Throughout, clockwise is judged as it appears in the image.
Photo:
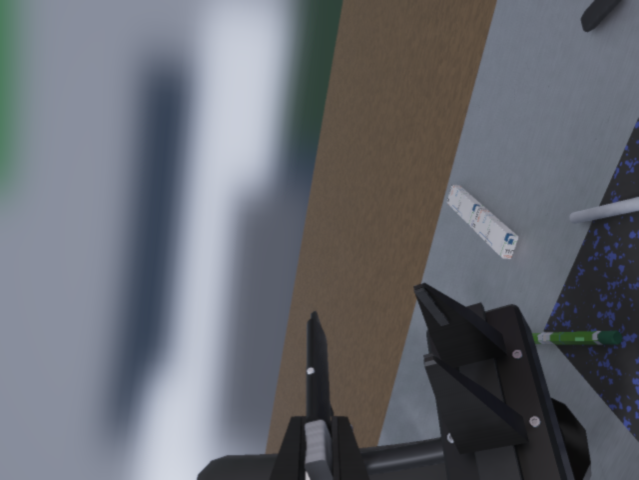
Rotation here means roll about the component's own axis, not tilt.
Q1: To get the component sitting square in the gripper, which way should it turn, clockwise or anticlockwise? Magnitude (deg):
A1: Clockwise, 16.5°
